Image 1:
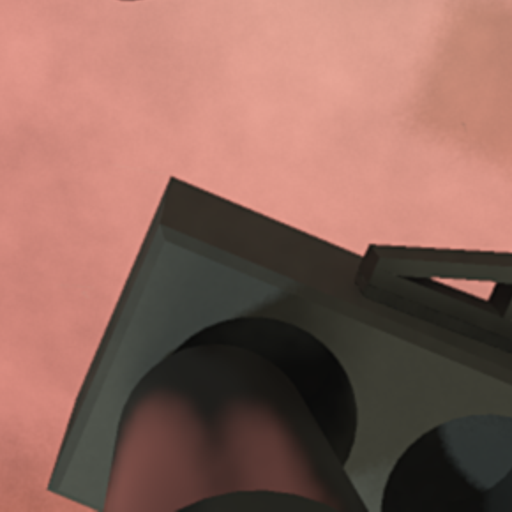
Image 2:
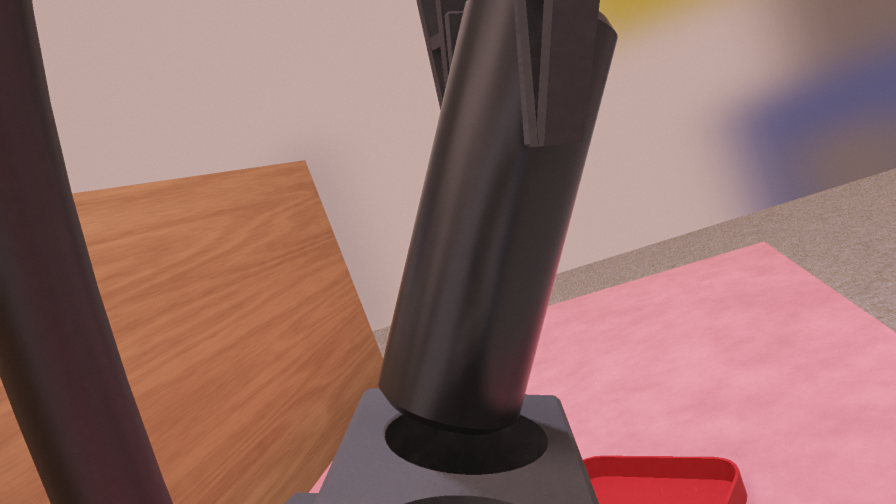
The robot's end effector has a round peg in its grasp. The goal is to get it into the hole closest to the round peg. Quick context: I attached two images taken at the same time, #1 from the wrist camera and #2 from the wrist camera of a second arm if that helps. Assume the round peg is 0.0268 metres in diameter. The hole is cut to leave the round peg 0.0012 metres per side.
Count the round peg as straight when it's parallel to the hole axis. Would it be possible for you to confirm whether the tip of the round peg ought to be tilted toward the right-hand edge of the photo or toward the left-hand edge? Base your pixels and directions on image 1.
It ought to be tilted toward the right-hand edge.
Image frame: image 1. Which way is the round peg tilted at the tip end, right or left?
Left
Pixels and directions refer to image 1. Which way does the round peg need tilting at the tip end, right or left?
Right
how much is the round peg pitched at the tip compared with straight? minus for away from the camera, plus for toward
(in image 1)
-11.3°
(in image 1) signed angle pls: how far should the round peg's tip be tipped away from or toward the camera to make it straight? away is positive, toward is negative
-11.3°
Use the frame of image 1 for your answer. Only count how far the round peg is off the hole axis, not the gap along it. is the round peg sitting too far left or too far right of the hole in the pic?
too far left
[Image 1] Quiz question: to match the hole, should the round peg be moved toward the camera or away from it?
Toward it
